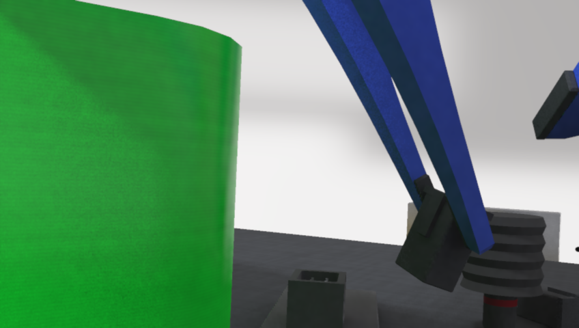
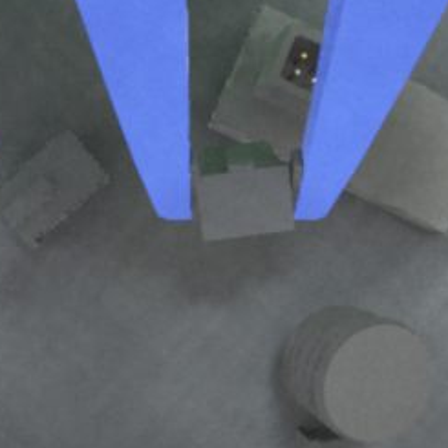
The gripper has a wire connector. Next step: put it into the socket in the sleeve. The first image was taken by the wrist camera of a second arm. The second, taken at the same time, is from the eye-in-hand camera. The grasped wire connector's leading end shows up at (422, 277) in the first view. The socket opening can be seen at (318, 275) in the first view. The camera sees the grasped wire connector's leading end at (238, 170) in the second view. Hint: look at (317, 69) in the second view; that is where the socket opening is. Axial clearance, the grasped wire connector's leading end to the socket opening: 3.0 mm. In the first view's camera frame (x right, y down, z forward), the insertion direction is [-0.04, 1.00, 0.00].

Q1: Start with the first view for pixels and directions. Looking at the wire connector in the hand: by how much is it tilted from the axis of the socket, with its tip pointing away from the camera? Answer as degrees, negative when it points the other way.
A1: 0
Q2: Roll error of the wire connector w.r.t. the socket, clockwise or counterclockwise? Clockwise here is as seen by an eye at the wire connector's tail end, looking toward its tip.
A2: counterclockwise
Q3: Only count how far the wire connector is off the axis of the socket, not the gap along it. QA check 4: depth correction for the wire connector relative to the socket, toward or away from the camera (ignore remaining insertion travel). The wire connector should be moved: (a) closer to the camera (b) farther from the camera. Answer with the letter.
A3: b
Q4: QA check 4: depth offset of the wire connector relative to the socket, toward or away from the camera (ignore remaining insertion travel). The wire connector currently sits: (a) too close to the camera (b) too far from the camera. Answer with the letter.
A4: a
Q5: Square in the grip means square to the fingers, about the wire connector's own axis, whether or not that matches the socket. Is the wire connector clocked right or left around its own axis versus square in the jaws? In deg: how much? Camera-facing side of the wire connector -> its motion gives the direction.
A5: right, 8 degrees
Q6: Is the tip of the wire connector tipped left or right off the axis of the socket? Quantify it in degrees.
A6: left, 22 degrees
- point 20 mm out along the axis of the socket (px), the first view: (321, 205)
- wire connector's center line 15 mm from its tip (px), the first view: (446, 226)
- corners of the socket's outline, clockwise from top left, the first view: (301, 270), (339, 272), (337, 282), (296, 279)
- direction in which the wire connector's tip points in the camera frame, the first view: [-0.40, 0.91, 0.06]
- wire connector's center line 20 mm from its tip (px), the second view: (244, 198)
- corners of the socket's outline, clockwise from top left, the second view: (296, 33), (354, 61), (337, 105), (278, 77)
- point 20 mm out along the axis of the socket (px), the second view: (352, 44)
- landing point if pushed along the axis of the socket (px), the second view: (234, 171)
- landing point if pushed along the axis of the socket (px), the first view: (422, 288)
